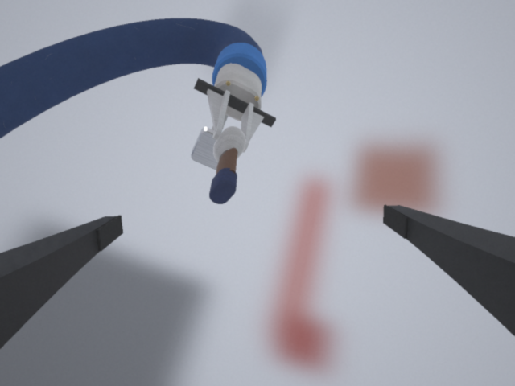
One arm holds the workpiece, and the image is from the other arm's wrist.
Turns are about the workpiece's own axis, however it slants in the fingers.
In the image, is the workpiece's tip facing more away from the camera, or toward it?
toward
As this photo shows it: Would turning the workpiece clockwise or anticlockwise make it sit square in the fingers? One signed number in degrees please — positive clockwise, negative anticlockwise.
-9
